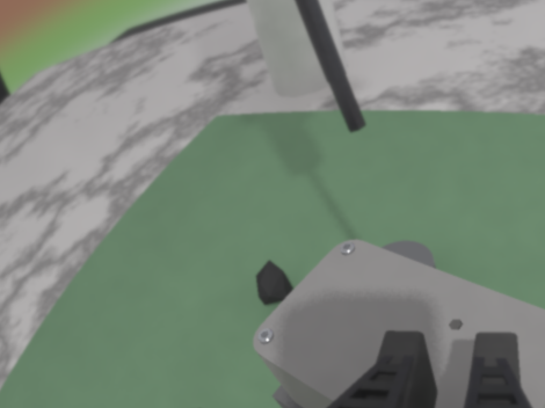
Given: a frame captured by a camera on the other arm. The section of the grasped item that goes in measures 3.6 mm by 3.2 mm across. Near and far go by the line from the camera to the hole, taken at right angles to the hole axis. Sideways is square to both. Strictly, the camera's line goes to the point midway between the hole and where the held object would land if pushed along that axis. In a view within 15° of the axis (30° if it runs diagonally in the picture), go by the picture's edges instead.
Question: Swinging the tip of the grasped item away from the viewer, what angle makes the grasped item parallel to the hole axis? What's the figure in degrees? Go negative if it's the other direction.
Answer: 8
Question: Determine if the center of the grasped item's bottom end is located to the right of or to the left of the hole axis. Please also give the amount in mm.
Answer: 9.0 mm left
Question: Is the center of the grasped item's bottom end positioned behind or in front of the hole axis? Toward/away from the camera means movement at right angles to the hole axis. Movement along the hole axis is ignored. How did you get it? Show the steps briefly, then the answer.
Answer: Tip at [357, 128], hole at [455, 324]
Gap along the axis ≈ 68.6 mm
Pushed straight in, it lands at [430, 354]
Its miss has a component of 21.3 px toward the viewer
Scale that way ≈ 2.96 px/mm
Offset = 21.3 / 2.96 = 7.2 mm
Answer: in front
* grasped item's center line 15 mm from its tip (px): [326, 51]
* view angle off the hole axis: 39°
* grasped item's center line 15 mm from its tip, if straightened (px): [337, 50]
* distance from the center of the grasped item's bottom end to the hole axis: 11.5 mm
